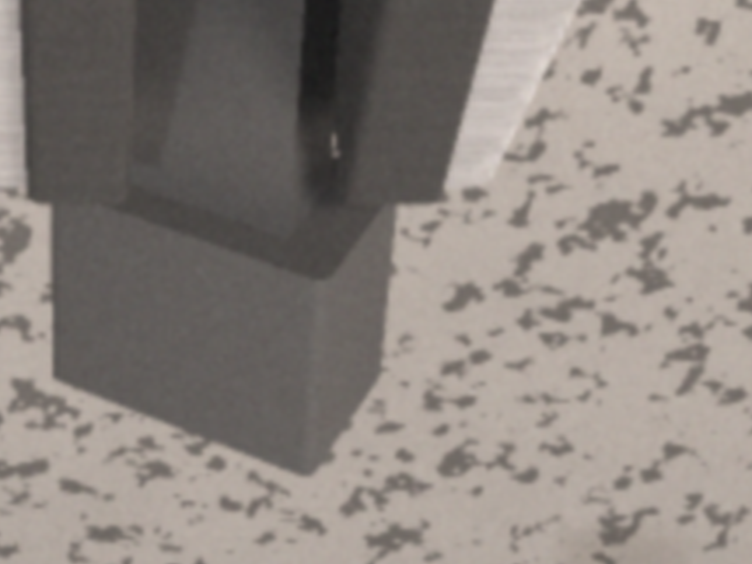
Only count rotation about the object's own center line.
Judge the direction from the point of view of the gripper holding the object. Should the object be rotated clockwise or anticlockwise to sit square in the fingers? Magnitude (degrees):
Anticlockwise, 30°
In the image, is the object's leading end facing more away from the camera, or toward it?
Away
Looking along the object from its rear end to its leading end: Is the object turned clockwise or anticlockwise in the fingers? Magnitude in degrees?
Clockwise, 30°
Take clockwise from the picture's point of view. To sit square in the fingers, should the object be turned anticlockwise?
Yes
